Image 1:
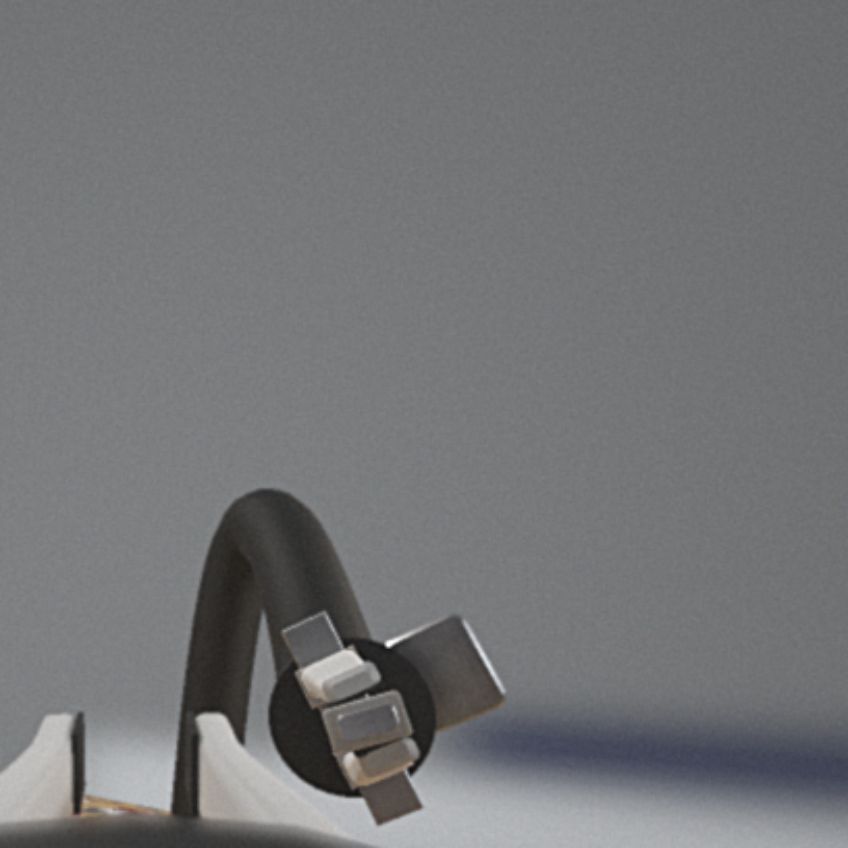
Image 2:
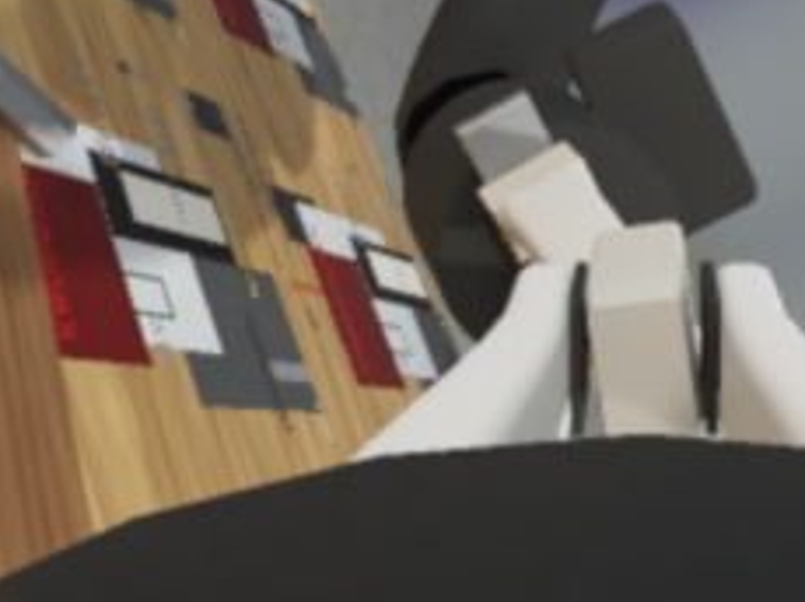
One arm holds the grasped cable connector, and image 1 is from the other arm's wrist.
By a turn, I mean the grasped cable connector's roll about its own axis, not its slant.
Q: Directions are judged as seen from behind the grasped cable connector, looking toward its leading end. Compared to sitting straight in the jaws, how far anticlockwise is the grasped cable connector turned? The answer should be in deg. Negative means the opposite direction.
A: 8

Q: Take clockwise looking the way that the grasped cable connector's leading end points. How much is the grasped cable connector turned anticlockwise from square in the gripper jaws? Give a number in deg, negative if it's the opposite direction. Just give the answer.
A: 8

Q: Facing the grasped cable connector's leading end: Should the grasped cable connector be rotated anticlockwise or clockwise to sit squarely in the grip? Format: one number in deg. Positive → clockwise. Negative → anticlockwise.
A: -8

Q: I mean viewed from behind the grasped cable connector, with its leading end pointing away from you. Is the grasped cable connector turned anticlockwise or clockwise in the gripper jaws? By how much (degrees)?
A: 8 degrees anticlockwise
